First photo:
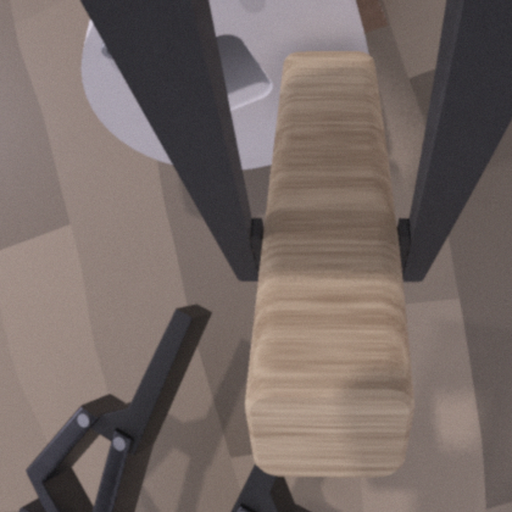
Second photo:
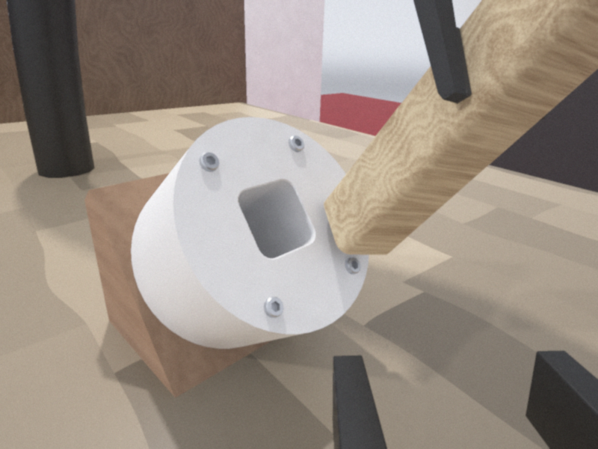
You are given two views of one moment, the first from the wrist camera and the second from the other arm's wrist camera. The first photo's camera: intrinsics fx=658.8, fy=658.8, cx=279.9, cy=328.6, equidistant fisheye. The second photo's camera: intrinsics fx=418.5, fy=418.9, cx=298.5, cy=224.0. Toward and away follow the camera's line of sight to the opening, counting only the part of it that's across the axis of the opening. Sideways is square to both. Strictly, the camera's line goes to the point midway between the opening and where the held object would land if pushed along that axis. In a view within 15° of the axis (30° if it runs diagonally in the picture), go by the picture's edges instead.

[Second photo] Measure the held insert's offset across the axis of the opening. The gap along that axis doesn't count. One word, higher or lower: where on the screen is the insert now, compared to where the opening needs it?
lower
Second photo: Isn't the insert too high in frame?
No
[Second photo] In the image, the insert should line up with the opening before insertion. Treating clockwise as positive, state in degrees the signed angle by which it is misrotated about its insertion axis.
+22°
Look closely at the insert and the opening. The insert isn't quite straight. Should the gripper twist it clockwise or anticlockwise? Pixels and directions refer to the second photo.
anticlockwise
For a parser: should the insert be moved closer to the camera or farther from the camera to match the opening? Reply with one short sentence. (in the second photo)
It should be moved closer to the camera.
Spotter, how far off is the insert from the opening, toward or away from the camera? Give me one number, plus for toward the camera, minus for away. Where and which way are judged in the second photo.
-27 mm
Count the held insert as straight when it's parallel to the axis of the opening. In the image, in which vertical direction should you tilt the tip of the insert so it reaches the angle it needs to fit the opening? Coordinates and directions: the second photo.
Up
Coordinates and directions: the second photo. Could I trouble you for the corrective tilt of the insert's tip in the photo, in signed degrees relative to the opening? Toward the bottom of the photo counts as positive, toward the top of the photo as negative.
-16°
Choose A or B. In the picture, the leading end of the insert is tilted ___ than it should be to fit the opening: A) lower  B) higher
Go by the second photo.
A
